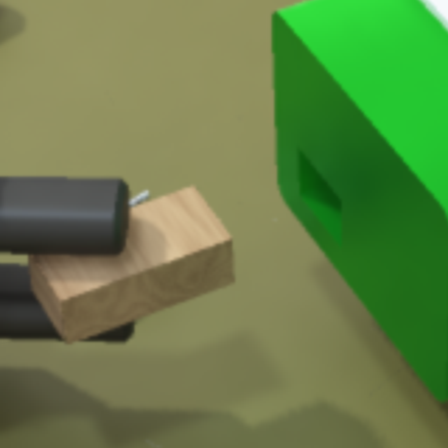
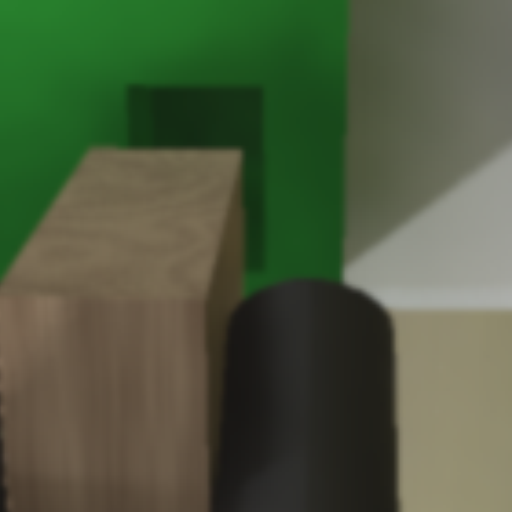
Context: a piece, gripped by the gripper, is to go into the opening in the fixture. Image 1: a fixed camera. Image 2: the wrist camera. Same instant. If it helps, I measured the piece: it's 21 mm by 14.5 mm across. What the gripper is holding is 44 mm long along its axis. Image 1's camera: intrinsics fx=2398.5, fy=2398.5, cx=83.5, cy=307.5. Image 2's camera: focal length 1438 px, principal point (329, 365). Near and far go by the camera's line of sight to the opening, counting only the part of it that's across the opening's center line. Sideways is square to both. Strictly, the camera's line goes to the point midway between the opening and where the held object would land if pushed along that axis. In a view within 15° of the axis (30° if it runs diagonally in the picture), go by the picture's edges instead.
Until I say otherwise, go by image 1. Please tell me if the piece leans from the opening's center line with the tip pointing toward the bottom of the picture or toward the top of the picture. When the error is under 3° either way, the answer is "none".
none
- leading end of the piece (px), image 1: (214, 234)
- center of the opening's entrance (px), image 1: (319, 197)
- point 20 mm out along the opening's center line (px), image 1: (245, 224)
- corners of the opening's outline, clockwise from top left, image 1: (297, 146), (341, 200), (341, 249), (299, 194)
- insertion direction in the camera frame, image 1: [0.91, -0.33, 0.23]
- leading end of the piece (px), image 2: (169, 254)
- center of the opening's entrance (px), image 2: (197, 181)
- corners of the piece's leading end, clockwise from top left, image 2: (90, 148), (241, 150), (243, 355), (100, 353)
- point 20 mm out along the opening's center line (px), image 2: (180, 229)
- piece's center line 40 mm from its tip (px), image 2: (112, 418)
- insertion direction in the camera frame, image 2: [0.00, -0.37, 0.93]
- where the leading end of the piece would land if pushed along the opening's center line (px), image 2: (194, 183)
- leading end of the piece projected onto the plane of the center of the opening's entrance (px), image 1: (319, 195)
